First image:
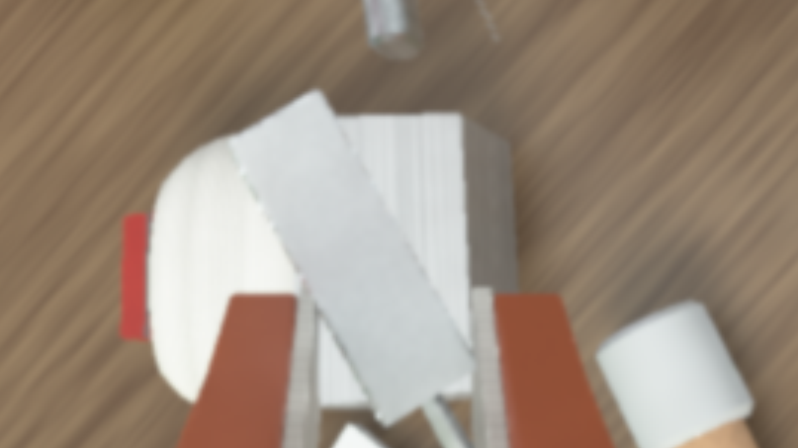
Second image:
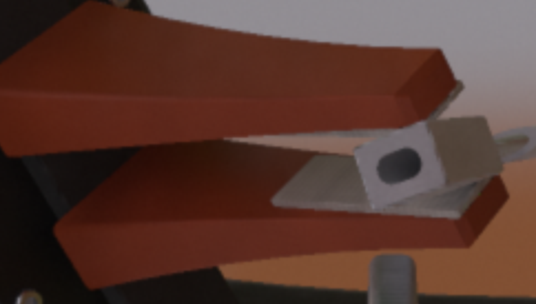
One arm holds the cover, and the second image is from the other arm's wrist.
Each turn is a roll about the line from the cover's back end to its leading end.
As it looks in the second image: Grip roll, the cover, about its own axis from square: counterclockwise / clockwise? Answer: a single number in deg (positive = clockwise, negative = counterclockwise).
-5
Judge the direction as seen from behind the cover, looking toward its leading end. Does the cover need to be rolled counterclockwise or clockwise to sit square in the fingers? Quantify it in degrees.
5 degrees counterclockwise
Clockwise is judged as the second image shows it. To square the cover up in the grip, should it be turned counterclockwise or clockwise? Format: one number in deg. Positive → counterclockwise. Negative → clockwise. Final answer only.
-5
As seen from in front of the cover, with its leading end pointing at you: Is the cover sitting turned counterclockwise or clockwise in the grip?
Counterclockwise
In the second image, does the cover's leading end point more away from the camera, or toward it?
Toward
